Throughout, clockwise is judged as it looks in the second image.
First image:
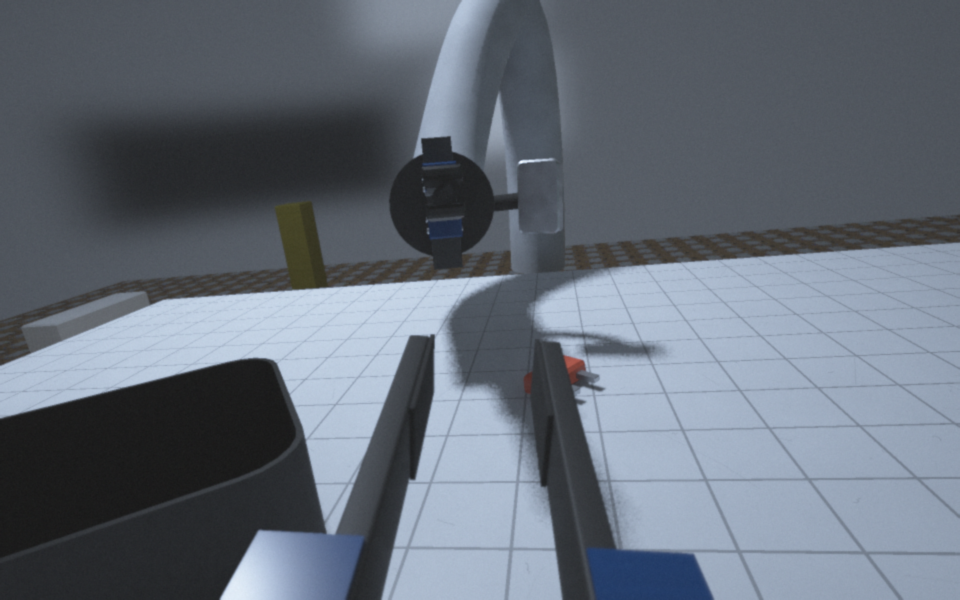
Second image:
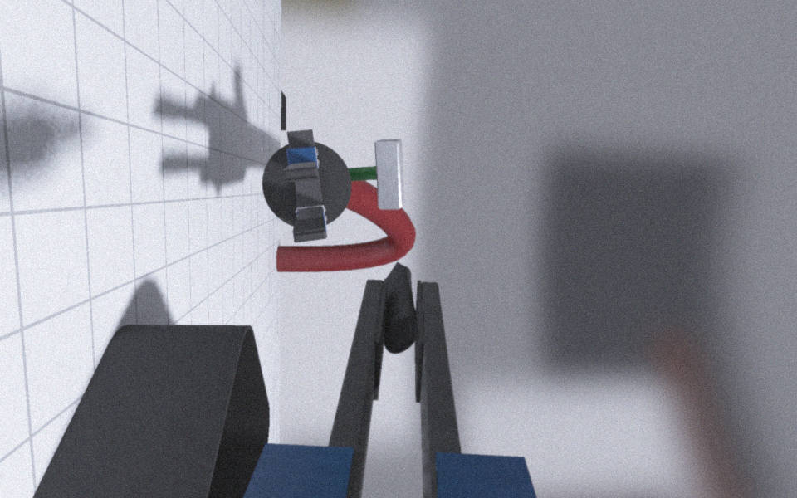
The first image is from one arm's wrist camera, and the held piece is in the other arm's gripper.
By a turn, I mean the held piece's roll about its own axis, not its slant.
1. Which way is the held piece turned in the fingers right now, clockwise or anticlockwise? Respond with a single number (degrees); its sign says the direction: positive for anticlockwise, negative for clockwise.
-29
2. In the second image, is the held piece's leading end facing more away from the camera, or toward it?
Away
